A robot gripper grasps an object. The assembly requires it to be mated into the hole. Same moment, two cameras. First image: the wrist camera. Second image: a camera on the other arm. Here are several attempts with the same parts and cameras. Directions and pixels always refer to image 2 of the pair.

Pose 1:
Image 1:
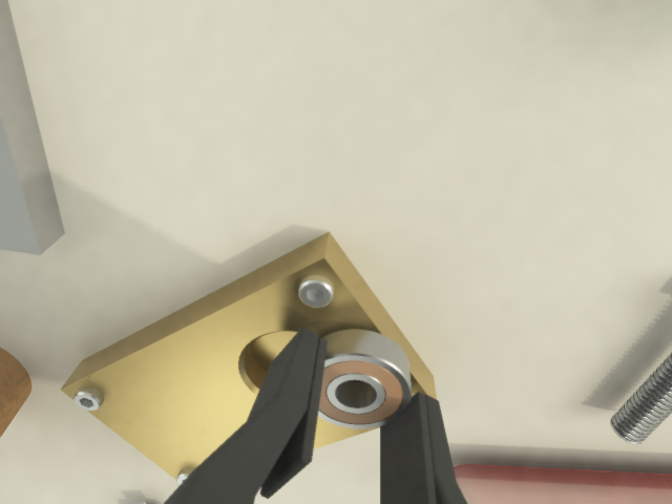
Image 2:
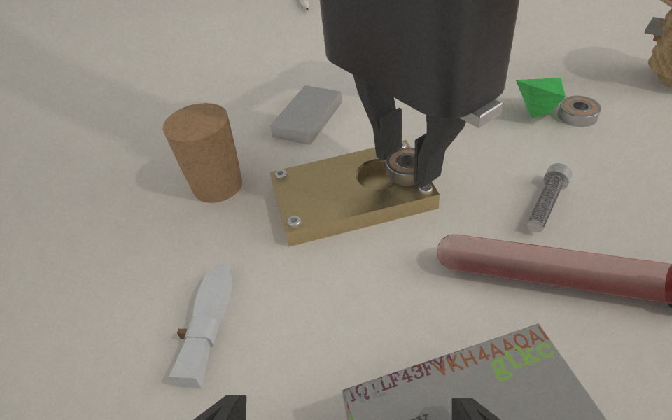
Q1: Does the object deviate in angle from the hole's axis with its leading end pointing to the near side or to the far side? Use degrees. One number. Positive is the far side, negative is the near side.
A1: 0
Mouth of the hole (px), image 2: [379, 173]
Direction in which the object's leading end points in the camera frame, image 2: [0.09, 0.71, 0.70]
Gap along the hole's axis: 1.2 mm

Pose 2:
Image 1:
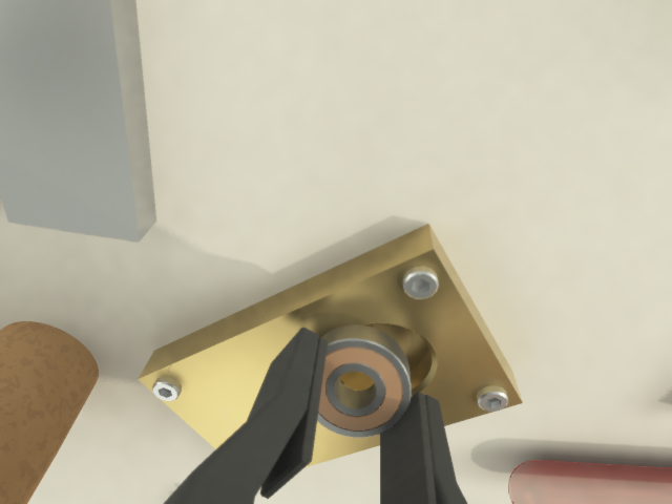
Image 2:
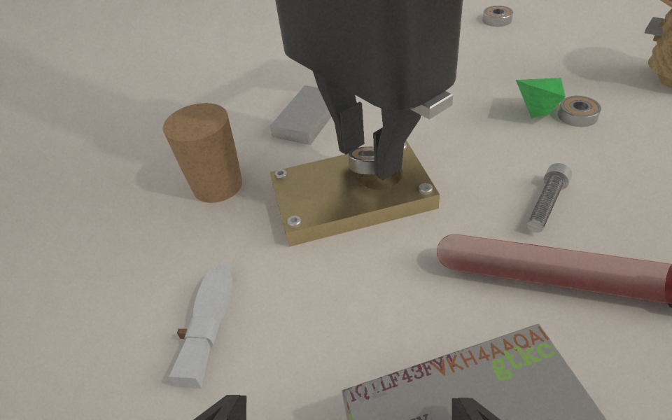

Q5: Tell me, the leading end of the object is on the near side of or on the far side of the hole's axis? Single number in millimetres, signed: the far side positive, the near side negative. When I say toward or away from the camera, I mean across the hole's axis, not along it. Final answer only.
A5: 2.2

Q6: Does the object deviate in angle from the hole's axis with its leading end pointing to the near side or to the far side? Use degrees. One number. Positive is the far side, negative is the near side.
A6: -18
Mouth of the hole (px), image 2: [379, 173]
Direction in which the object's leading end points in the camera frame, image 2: [0.03, 0.89, 0.45]
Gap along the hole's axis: 3.8 mm

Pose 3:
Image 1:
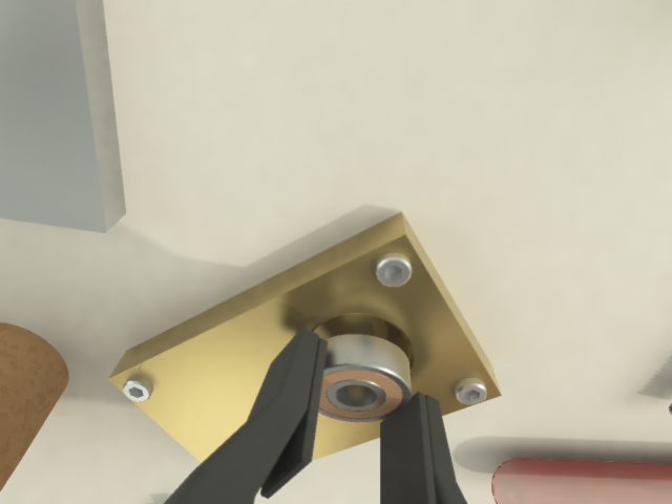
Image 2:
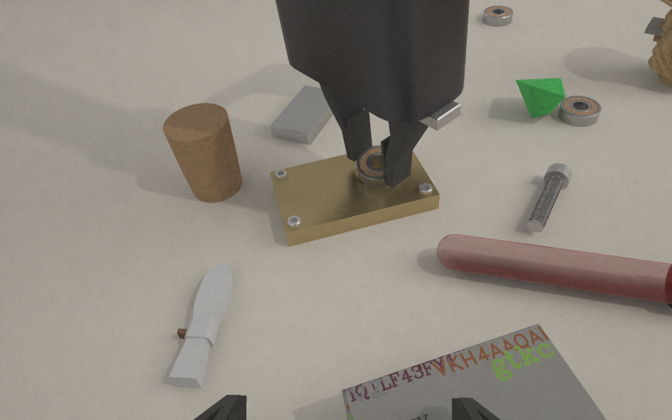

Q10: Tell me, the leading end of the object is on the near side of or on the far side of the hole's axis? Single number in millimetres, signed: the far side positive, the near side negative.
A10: 0.0

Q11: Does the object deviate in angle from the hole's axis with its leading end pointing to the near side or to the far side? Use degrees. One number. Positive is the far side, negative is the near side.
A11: 12
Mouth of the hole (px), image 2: [379, 173]
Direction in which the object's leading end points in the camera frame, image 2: [0.15, 0.54, 0.83]
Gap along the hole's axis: 2.6 mm

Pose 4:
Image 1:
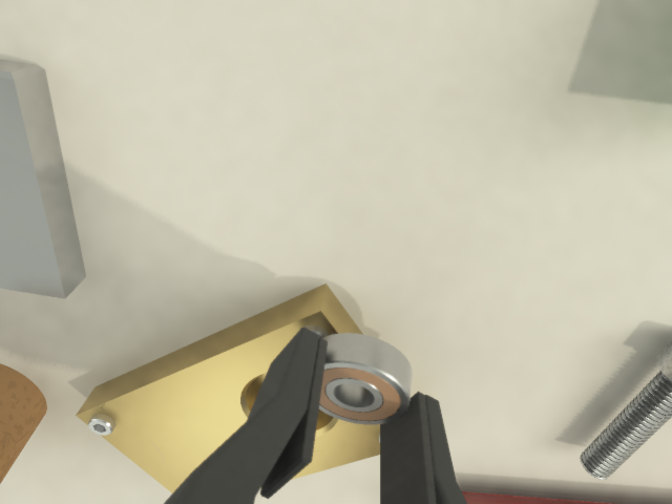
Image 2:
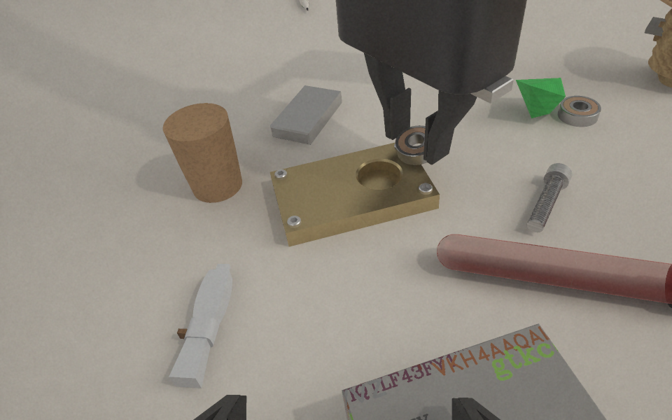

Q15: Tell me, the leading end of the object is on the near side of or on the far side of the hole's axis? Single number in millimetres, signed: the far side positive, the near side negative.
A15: 15.7

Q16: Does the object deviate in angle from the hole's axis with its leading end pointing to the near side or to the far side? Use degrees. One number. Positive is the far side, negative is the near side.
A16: 8
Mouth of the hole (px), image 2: [379, 173]
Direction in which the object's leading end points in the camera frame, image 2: [0.25, 0.59, 0.76]
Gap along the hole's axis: 3.7 mm
